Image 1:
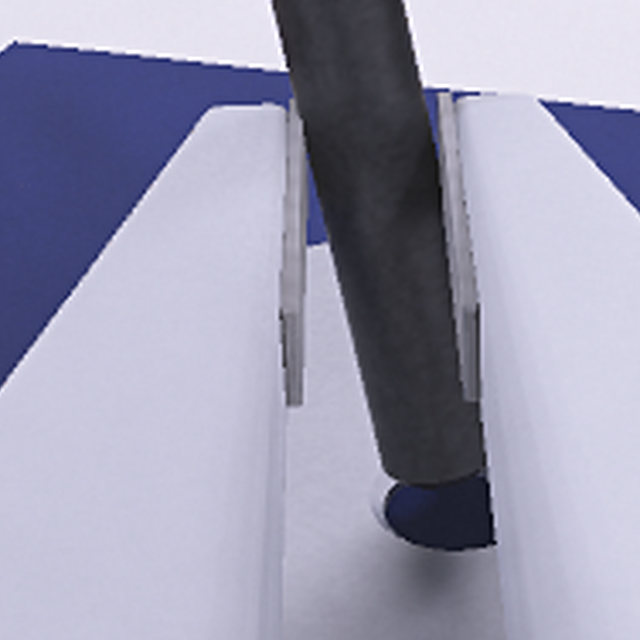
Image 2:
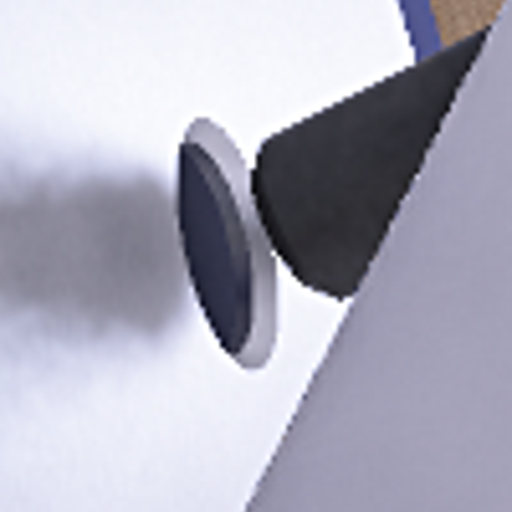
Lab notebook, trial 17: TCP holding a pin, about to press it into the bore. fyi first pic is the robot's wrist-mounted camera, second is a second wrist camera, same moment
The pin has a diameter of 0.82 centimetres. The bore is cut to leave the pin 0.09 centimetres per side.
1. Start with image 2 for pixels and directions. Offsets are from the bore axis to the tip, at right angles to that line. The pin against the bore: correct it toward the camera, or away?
away
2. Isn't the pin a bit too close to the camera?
Yes
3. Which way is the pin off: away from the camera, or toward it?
toward
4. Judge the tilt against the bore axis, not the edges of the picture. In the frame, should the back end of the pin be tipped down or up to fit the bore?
down
